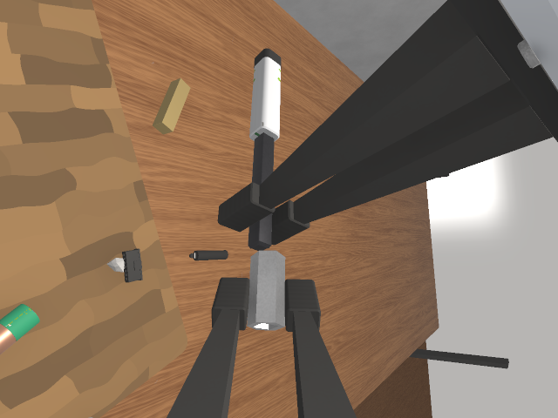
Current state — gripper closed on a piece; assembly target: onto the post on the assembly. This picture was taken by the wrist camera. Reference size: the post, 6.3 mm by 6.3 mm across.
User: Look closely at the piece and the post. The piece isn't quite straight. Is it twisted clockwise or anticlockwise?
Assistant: anticlockwise
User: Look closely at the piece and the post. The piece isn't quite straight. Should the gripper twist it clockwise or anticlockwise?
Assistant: clockwise
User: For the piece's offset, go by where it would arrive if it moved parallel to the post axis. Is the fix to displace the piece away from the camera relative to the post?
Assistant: No
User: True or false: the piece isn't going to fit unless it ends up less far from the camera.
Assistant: True
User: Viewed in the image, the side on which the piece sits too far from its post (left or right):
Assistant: Right
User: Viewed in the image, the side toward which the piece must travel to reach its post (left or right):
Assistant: Left
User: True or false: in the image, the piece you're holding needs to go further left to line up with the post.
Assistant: True
